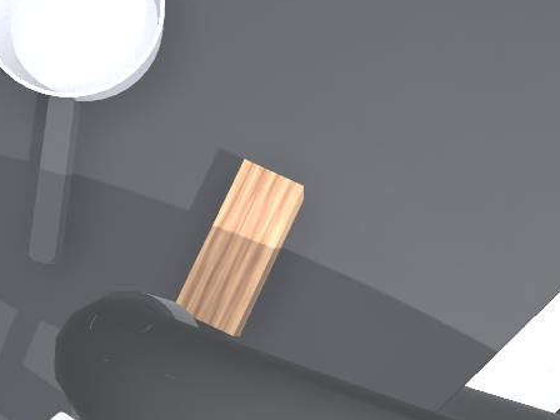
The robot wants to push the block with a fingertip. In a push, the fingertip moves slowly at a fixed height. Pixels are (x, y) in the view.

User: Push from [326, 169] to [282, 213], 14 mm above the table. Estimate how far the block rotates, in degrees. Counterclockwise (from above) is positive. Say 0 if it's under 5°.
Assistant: 0
